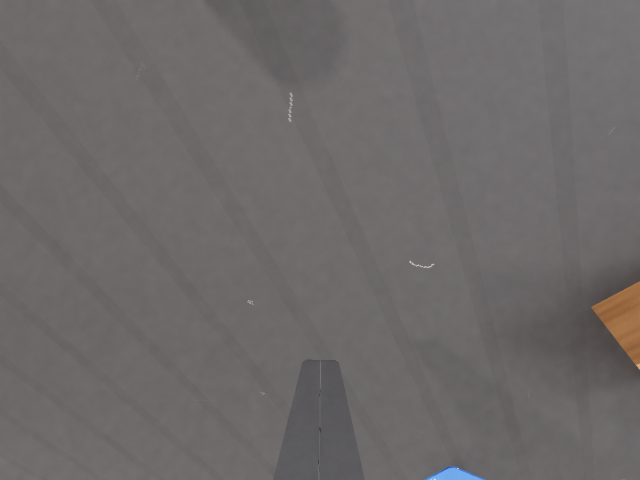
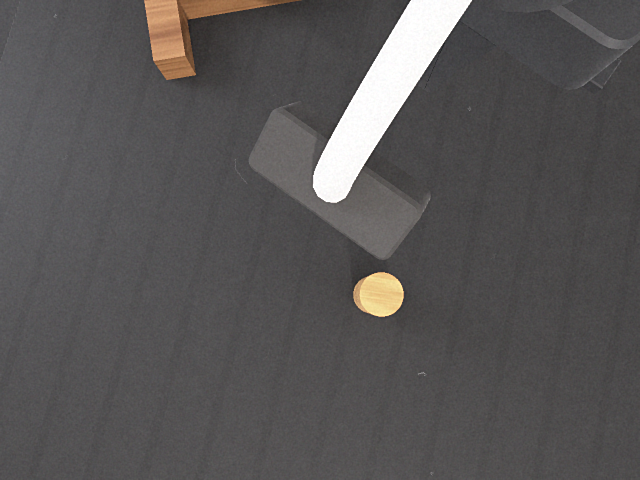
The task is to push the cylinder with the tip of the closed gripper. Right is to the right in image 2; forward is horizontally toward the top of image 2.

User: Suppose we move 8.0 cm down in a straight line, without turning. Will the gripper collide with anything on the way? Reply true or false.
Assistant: true
